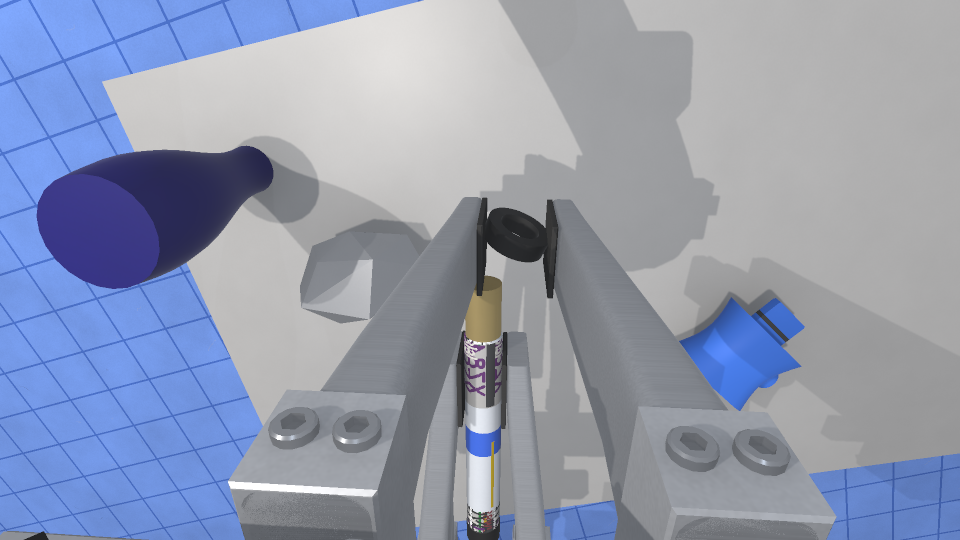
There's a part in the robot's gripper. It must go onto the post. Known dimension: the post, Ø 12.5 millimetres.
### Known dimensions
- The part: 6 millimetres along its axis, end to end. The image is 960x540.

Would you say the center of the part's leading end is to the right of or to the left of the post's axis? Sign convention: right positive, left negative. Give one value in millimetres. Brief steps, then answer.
Leading end at [512, 242], post at [483, 283]
Gap along the axis ≈ 14.7 mm
Pushed straight on, it lands at [511, 284]
Its miss has a component of 28.0 px right
Scale that way ≈ 2.99 px/mm
Offset = 28.0 / 2.99 = 9.4 mm
Final answer: 9.4
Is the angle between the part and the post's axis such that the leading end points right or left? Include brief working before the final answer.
Leading end at [512, 242]
10 mm back along its center line: [524, 216]
If it were straight, that would be at [513, 212]
The difference has a component of 11.8 px right
At about 3.21 px/mm, that's 11.8 / 3.21 = 3.7 mm
Its tail end leans asin(3.7 / 10) = 22° that way, so its leading end points left
Final answer: left
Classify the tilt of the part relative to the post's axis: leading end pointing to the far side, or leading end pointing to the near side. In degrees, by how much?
far side, 11°
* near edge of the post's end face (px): [482, 291]
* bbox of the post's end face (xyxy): [464, 275, 501, 291]
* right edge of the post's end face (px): [501, 283]
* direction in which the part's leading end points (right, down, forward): [-0.36, 0.77, 0.53]
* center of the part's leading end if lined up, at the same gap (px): [483, 241]
